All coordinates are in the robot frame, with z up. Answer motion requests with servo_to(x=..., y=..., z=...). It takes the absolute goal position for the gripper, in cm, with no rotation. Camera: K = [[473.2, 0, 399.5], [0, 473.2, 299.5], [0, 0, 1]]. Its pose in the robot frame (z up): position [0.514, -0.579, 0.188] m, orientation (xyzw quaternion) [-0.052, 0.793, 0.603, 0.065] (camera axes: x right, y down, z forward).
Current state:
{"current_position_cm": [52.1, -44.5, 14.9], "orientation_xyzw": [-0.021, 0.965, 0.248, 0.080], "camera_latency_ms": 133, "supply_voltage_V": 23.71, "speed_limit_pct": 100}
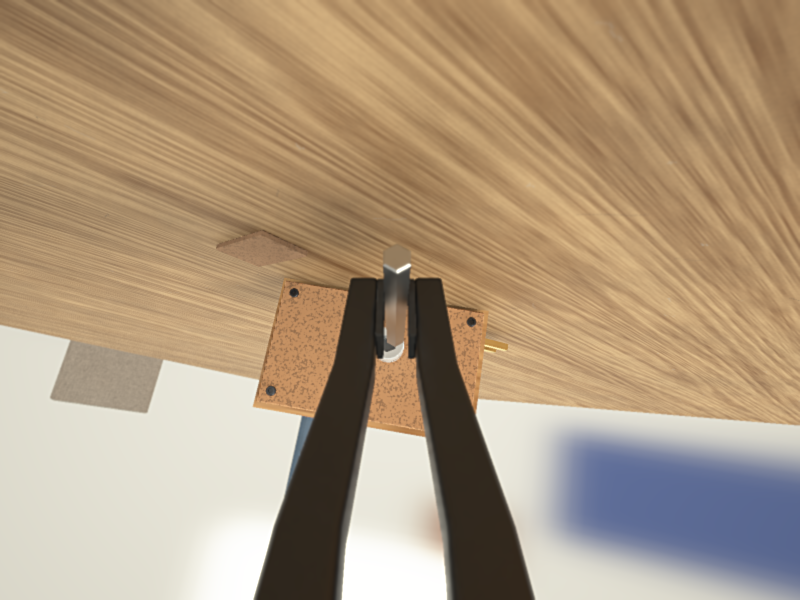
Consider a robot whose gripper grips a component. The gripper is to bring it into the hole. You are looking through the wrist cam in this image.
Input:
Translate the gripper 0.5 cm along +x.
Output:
servo_to(x=52.6, y=-44.5, z=14.9)
